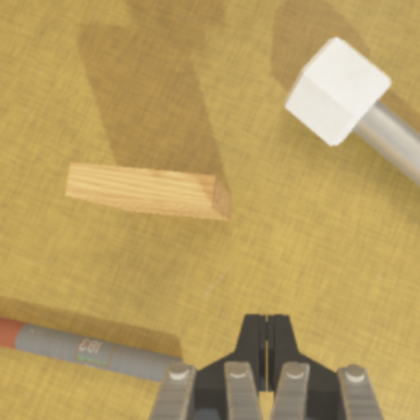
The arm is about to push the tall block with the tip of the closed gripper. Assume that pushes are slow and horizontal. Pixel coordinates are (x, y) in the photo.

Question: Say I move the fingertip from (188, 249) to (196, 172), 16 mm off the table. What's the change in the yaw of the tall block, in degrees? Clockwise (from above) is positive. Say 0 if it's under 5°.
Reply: -31
